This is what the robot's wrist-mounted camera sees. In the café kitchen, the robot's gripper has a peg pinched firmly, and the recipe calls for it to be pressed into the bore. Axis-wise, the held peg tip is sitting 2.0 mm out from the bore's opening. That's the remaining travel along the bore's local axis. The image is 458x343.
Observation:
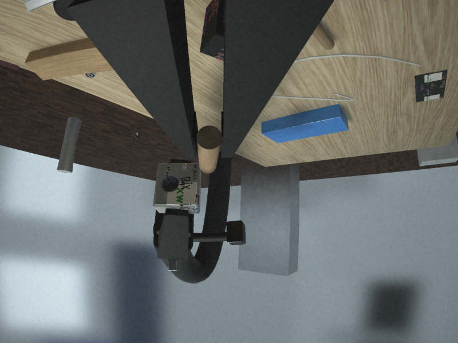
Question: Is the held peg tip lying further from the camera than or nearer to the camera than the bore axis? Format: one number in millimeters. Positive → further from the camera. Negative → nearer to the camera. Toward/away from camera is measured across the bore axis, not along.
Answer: 5.4
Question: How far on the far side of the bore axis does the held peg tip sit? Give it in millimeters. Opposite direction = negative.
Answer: 5.4
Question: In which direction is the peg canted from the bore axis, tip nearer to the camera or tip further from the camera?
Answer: Further
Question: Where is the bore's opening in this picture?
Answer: [169, 183]
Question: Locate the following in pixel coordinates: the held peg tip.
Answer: [207, 165]
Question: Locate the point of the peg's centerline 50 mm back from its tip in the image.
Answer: [208, 145]
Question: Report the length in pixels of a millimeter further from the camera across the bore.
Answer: 1.1
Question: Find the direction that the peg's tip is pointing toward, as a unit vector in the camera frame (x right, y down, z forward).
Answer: [-0.09, 0.19, 0.98]
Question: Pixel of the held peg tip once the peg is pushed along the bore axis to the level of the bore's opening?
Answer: [207, 166]
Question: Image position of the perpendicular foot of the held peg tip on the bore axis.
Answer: [169, 182]
